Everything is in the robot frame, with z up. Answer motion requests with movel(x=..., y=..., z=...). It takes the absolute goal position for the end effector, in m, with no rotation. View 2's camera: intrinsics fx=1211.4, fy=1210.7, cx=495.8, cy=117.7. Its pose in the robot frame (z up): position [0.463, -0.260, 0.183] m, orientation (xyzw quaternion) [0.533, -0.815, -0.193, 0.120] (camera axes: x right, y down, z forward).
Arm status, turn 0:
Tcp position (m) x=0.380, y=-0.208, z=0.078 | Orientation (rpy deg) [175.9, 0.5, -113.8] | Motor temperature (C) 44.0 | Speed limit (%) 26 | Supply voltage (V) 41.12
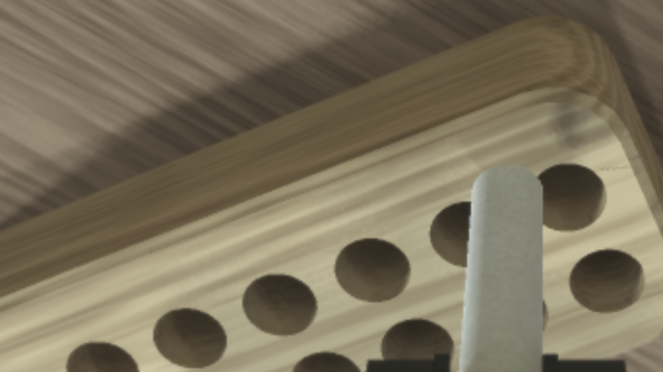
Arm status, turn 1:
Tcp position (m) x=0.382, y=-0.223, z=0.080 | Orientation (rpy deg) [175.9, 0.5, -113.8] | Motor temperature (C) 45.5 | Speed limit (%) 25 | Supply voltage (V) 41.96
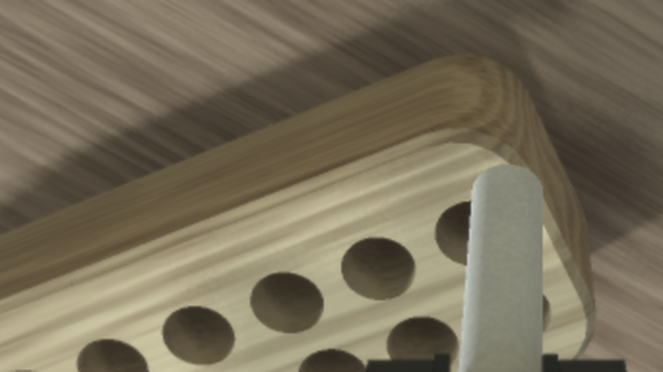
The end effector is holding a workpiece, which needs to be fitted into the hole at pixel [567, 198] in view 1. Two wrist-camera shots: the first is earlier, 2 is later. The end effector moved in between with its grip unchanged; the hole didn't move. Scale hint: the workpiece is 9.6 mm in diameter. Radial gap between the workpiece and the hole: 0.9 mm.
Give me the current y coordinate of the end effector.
-0.223

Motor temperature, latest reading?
45.5 C

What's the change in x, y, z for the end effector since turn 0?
x=0.002, y=-0.015, z=0.002
